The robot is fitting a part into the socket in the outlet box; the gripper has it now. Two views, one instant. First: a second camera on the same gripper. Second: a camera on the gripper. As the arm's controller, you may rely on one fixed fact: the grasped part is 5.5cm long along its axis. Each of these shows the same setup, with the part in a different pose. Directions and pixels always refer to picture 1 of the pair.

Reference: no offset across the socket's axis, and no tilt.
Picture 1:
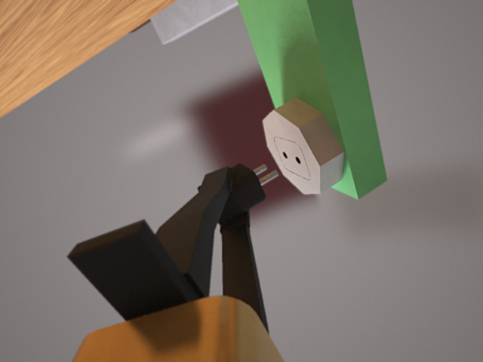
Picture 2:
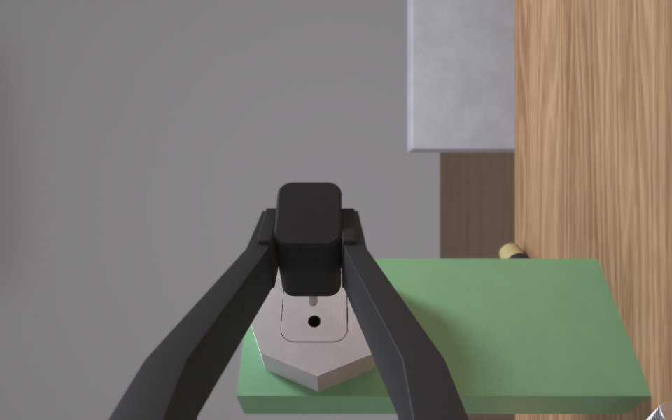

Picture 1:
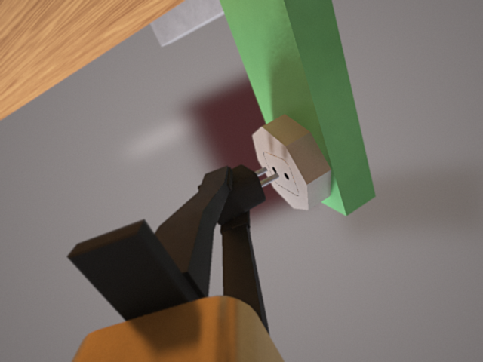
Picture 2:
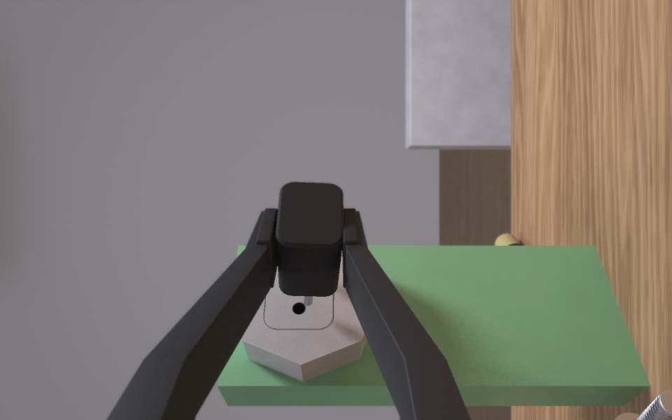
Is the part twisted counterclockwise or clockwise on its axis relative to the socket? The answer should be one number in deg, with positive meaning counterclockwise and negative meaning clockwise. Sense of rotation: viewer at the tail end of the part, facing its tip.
0

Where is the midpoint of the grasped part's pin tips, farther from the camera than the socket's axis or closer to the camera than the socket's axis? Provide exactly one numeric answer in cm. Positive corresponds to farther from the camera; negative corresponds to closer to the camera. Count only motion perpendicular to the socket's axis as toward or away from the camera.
-0.20

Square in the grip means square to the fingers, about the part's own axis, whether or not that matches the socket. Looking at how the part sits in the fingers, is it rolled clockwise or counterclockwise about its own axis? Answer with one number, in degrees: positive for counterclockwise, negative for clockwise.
0

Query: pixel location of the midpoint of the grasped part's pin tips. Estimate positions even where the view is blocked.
(271, 172)

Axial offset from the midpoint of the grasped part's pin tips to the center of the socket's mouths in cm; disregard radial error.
0.61 cm

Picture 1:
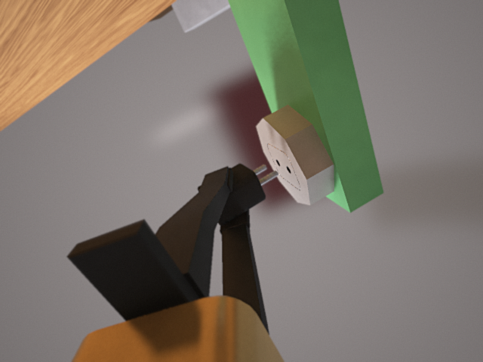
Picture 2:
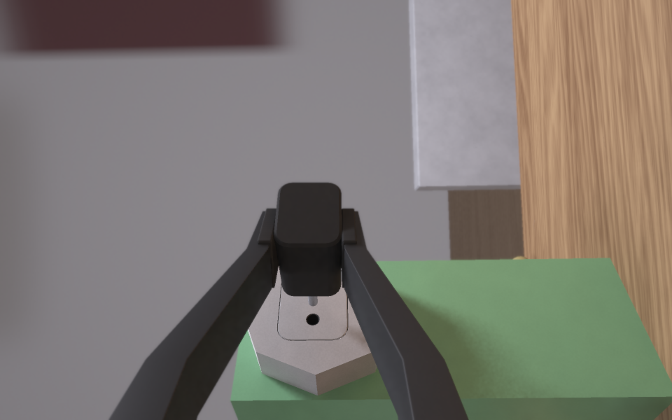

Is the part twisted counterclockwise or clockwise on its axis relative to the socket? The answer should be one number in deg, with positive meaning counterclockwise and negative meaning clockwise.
0

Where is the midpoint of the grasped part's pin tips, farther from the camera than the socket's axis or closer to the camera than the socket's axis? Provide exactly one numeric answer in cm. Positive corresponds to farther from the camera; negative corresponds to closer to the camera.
+0.35

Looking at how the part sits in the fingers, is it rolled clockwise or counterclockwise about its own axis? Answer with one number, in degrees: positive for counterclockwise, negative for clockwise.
0

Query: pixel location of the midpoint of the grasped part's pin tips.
(271, 169)

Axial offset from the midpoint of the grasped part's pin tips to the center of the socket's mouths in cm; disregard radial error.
0.86 cm
